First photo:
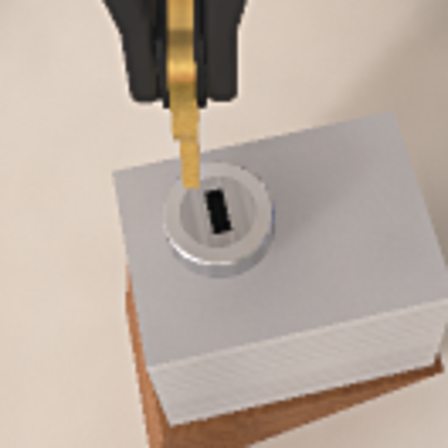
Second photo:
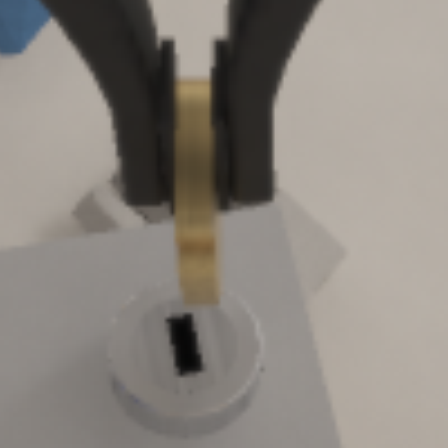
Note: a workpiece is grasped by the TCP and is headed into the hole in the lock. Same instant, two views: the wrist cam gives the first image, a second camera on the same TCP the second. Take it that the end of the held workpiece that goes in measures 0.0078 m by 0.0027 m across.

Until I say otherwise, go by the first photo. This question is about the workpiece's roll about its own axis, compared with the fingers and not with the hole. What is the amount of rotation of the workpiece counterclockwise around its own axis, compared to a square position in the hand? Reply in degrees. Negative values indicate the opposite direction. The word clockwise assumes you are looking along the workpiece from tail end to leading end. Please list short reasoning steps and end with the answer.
Across its leading end, its midline runs from [184, 181] to [200, 181]
Square in the fingers, that would run from [184, 181] to [200, 181]
So it's rolled about 0°
Answer: 0
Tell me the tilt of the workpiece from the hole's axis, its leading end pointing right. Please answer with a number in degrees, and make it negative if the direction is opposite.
-4
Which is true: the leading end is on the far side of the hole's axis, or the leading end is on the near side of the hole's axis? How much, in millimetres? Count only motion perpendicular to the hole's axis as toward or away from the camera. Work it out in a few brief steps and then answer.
The first photo: leading end at [192, 181], hole at [217, 211]
The second photo: leading end at [210, 272], hole at [184, 344]
Let g be the gap along the axis, d the offset away from the first photo's camera, and s the offset to the right in the first photo
s ≈ -3.5 mm
In the first photo it looks 5.5 mm out along the axis: 0.41 g + 0.91 d + 0.02 s = 5.5
In the second photo it looks 8.5 mm out along the axis: 0.45 g - 0.89 d - 0.11 s = 8.5
Solving: g = 15.9 mm, d = -1.1 mm
Answer: Near side, 1.1 mm
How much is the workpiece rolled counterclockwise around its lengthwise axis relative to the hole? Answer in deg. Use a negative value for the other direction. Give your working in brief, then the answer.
Across its leading end, its midline runs from [184, 181] to [200, 181]
Matched to the hole, that would run from [184, 183] to [200, 180]
So it's rolled about 11° clockwise
Answer: -11
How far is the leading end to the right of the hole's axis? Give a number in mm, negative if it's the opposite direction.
-3.5
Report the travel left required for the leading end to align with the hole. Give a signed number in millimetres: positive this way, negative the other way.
-3.5
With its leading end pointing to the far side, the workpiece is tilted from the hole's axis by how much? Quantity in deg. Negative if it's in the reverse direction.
-13
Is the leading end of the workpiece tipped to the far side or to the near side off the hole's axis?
Near side
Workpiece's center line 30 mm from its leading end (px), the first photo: [184, 52]
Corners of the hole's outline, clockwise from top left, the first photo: [203, 192], [222, 188], [232, 231], [213, 235]
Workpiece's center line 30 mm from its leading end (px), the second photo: [199, 191]
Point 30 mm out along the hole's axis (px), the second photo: [182, 223]
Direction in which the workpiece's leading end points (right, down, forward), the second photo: [0.00, 0.36, 0.93]
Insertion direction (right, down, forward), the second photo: [-0.04, 0.57, 0.82]
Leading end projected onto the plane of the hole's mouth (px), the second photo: [210, 333]
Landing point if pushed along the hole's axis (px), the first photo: [199, 220]
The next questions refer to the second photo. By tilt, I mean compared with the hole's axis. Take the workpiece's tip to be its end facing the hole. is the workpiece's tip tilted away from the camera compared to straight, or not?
yes
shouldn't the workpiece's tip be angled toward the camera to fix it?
yes
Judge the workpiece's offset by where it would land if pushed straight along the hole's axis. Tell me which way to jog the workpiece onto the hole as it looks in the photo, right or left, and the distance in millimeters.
Left, 3.3 millimeters
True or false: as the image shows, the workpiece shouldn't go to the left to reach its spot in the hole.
False
